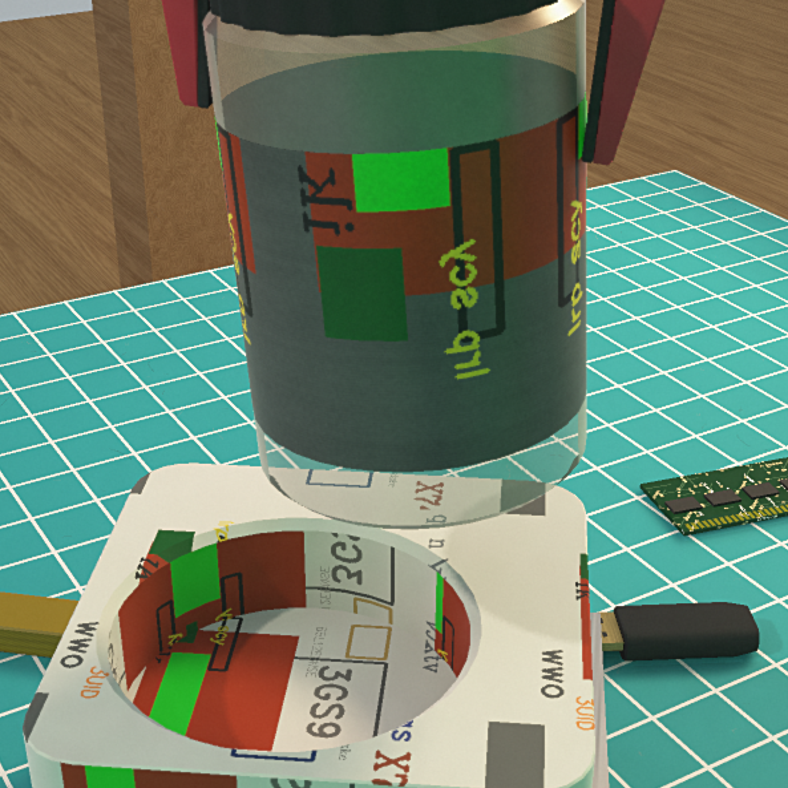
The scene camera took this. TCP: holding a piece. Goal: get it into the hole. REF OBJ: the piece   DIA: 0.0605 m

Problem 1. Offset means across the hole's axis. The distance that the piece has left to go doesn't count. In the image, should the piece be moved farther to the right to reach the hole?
No
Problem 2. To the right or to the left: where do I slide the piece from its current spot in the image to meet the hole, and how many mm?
To the left, 25.4 mm
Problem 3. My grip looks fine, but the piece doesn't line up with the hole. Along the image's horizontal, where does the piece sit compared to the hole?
To the right of it.
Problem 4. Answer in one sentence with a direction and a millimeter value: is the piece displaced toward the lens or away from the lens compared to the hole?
It is displaced 7.9 mm away from the lens.
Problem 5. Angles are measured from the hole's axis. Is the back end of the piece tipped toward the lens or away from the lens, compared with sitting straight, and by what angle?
Away from the lens, 2°
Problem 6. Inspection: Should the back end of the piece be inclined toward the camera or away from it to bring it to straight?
The back end should be inclined 2° toward the camera.
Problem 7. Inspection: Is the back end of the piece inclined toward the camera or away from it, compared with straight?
The back end is inclined 2° away from the camera.
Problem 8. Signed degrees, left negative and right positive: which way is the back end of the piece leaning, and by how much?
-4°
